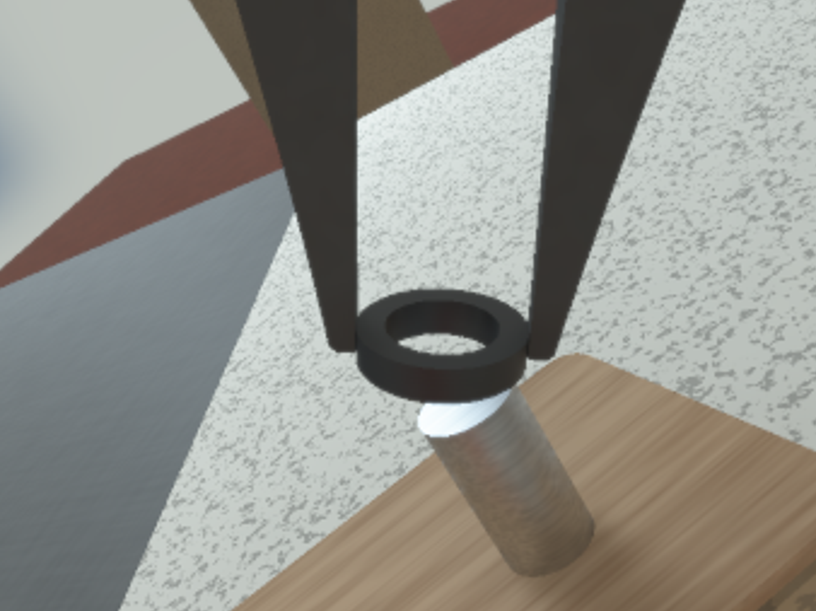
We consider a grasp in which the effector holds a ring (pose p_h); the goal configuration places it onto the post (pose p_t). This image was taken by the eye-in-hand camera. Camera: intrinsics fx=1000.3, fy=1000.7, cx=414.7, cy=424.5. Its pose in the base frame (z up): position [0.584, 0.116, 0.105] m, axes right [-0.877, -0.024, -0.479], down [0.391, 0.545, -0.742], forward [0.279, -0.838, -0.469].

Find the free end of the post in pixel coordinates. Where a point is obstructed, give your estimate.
[464, 400]

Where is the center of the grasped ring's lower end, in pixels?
[440, 360]

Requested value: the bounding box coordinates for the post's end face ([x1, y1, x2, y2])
[418, 366, 512, 436]

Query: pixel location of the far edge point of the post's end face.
[452, 380]

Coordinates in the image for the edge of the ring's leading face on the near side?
[461, 405]

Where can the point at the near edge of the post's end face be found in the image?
[478, 423]

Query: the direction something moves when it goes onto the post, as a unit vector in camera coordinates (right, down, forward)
[0.48, 0.74, 0.47]

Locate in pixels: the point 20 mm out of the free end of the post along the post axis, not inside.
[382, 264]

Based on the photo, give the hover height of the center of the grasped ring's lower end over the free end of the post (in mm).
6.3

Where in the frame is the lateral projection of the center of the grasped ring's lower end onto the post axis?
[440, 360]

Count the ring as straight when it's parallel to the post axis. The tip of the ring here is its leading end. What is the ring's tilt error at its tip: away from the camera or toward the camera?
The tip is off by 9° away from the camera.

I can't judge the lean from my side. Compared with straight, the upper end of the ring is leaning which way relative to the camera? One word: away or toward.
toward

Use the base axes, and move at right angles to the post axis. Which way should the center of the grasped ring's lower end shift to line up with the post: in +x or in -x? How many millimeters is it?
0.0 mm

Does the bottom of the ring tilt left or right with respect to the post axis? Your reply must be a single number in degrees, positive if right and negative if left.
-29

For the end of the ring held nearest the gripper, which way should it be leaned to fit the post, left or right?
left

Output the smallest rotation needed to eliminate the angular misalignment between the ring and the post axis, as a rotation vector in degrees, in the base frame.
[0, 30, 0]

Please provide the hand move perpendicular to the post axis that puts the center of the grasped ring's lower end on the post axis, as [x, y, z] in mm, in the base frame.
[0.0, -0.1, 0.0]

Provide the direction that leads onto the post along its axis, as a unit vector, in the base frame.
[0.00, 0.00, -1.00]

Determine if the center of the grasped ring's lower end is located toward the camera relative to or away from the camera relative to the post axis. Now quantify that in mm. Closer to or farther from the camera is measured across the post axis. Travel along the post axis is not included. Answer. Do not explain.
0.2 mm toward

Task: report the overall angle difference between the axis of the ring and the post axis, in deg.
30
